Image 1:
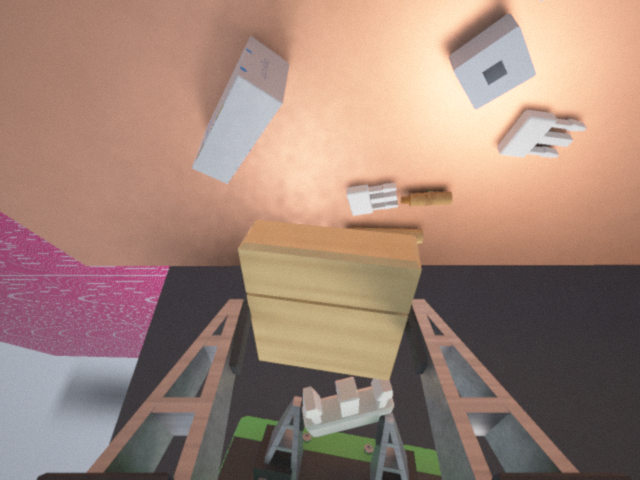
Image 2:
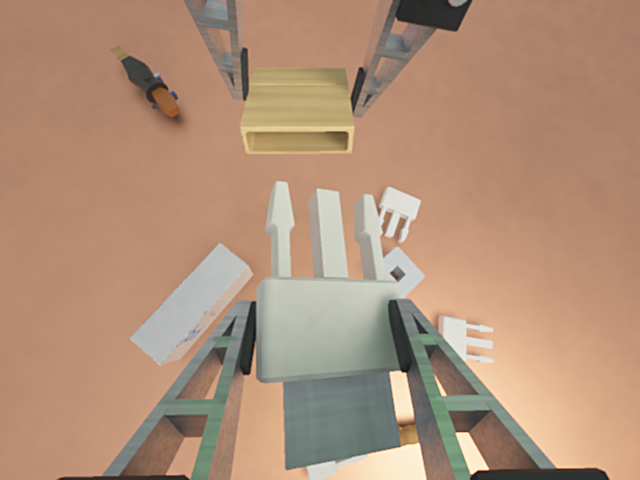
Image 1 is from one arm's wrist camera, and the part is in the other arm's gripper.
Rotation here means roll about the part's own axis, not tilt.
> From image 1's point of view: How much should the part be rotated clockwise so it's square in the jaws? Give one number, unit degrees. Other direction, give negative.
+20
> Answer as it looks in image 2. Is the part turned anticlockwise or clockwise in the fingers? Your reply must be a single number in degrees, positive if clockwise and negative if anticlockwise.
+20
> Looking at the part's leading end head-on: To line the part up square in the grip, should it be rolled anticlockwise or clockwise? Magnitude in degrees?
20° clockwise
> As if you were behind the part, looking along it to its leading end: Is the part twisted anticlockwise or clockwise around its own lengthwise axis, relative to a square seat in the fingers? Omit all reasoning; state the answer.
clockwise
